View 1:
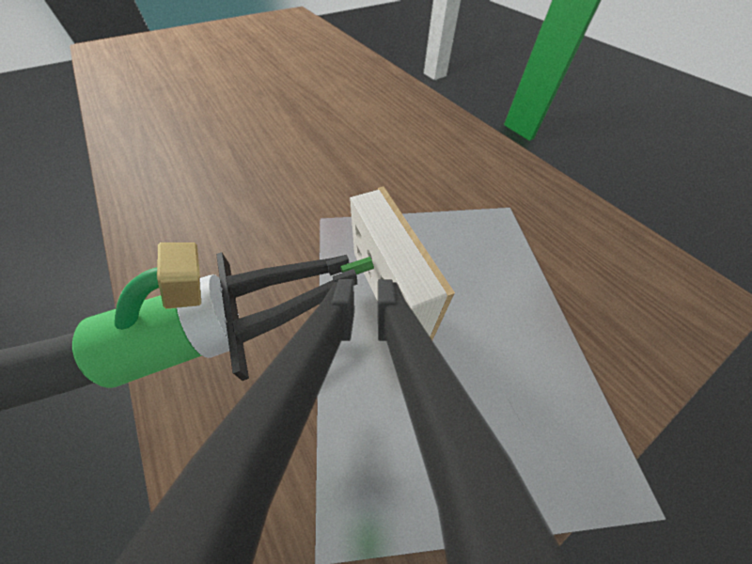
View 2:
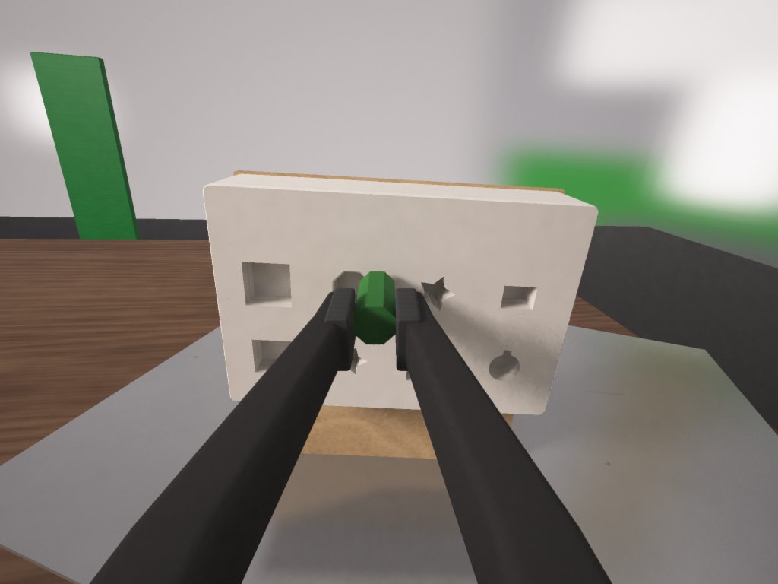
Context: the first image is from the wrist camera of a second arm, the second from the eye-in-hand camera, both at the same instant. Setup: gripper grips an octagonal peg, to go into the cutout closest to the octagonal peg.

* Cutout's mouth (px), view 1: x=369, y=256
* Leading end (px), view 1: x=371, y=262
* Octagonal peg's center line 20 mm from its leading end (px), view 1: x=352, y=269
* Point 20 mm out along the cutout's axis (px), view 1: x=351, y=262
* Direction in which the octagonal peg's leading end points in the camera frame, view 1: [0.92, -0.32, 0.23]
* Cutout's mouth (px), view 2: x=351, y=289
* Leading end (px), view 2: x=377, y=287
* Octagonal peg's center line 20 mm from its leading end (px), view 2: x=375, y=310
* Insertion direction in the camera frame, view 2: [0.00, -0.40, 0.92]
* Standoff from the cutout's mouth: 2.4 mm
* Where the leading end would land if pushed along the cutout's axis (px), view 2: x=377, y=285
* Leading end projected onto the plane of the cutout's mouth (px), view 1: x=373, y=262
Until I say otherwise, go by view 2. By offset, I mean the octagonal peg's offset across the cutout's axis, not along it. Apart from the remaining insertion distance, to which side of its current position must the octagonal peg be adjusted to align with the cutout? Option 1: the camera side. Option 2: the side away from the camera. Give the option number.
2
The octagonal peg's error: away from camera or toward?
Toward the camera.
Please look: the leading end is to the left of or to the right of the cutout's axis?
Right
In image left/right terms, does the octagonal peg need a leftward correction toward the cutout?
Yes
